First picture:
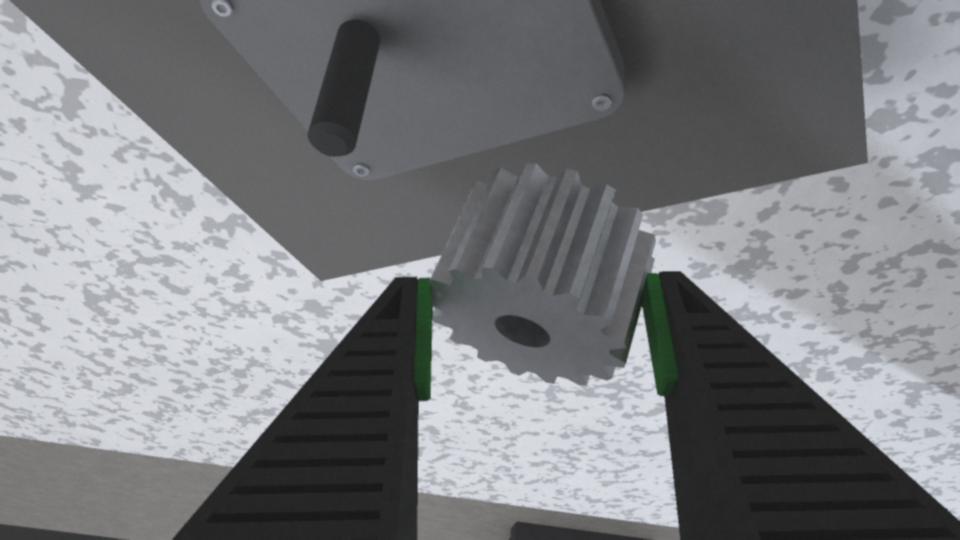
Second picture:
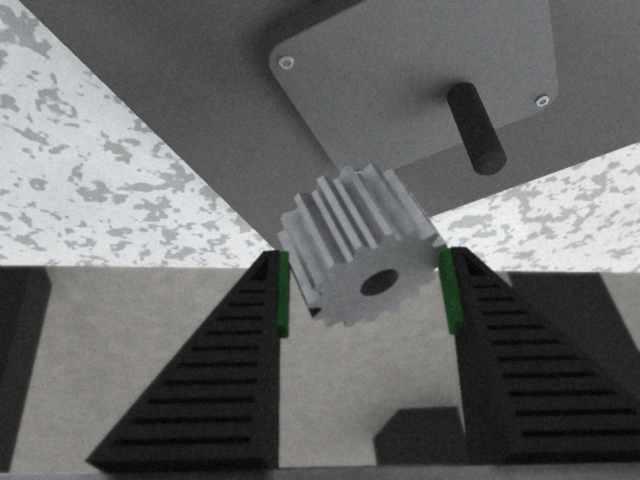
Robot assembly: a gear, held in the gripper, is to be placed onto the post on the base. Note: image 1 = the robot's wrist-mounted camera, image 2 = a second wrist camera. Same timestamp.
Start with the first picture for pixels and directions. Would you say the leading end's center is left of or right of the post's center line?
Right
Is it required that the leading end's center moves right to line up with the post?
No
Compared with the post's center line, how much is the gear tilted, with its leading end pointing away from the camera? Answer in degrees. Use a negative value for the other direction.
-4.1
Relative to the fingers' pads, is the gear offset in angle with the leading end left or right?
Right
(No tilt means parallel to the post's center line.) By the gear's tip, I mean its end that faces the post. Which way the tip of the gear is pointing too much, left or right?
It points too much to the right.
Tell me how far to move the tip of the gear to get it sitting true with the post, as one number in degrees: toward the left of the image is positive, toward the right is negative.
15.0°
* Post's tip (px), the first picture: [330, 145]
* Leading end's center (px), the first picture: [558, 232]
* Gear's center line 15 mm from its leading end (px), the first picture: [532, 303]
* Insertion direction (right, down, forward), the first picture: [0.08, -0.82, 0.57]
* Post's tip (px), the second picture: [491, 167]
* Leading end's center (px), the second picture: [343, 217]
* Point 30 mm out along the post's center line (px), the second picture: [530, 260]
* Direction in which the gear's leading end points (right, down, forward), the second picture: [-0.37, -0.73, 0.57]
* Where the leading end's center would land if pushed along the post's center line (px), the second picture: [335, 173]
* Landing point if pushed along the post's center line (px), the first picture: [560, 168]
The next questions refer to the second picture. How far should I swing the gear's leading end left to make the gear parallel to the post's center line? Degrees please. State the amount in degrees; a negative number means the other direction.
-15.2
